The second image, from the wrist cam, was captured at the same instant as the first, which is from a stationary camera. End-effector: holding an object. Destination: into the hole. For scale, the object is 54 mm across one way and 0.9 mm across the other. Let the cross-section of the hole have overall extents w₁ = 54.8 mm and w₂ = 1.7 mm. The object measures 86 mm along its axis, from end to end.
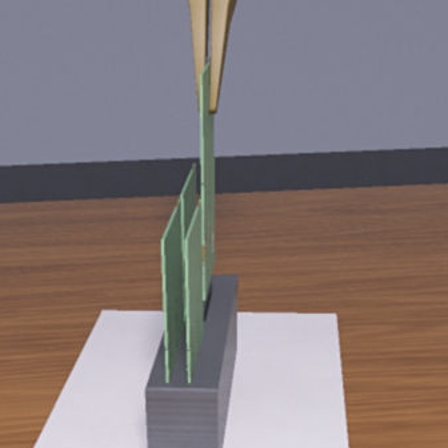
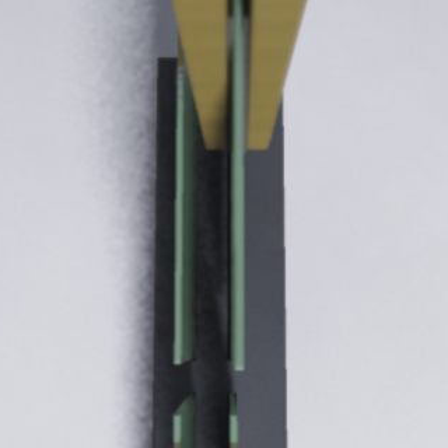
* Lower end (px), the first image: (209, 279)
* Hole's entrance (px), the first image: (209, 298)
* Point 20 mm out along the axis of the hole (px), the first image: (208, 253)
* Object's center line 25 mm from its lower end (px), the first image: (208, 222)
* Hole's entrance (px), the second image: (231, 220)
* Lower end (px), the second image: (233, 214)
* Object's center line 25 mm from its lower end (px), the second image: (234, 193)
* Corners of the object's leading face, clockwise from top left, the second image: (230, 85), (235, 85), (236, 351), (231, 351)
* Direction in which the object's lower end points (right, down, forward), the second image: [0.00, 0.18, 0.98]
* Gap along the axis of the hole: 9 mm
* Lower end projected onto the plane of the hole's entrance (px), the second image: (233, 220)
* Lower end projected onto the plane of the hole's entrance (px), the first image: (209, 298)
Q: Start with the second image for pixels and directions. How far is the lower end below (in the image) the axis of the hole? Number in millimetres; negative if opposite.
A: 0
